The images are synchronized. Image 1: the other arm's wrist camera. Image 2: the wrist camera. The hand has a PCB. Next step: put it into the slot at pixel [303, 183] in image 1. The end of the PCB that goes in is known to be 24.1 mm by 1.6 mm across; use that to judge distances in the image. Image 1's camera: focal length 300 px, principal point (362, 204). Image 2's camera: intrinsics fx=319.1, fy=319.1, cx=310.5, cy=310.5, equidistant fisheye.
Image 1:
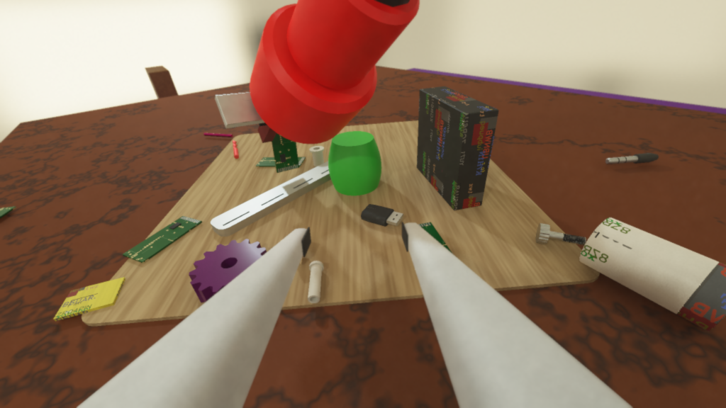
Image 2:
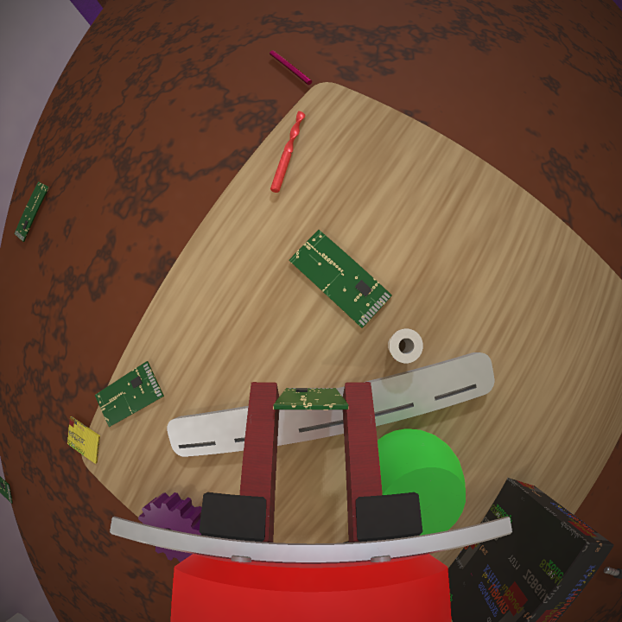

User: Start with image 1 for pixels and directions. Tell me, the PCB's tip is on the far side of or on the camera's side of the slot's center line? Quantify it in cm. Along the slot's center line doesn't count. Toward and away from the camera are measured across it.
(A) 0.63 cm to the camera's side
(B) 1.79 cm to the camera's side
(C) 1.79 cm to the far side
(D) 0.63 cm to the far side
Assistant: C

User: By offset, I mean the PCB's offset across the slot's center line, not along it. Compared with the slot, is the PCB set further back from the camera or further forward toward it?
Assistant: Further back
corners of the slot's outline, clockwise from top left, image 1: (292, 188), (311, 178), (313, 178), (294, 188)
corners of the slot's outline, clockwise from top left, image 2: (298, 428), (344, 419), (345, 423), (299, 432)
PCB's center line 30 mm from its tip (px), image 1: (284, 141)
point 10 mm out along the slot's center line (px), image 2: (320, 431)

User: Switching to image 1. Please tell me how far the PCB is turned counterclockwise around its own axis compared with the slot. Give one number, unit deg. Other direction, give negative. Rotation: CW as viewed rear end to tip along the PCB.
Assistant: -13

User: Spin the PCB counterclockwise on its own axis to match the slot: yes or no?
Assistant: yes
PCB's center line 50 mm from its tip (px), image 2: (311, 405)

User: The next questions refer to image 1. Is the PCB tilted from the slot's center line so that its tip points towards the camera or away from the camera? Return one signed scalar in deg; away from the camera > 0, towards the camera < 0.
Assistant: -5
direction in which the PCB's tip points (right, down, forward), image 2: [0.00, 0.14, 0.99]
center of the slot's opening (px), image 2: (321, 426)
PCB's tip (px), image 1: (288, 170)

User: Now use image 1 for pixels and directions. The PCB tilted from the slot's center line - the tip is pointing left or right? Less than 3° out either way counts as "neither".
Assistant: left
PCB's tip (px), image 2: (311, 389)
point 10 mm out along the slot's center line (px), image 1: (301, 174)
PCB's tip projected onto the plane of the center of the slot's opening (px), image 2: (312, 386)
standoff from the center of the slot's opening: 0.87 cm
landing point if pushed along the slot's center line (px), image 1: (289, 177)

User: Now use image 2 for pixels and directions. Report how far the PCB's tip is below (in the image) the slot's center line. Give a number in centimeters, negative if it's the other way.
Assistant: -2.11

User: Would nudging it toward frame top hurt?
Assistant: Yes

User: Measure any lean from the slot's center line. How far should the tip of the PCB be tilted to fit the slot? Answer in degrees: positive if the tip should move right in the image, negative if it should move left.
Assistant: +5°

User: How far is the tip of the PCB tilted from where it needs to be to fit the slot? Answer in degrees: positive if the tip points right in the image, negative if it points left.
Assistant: -5°
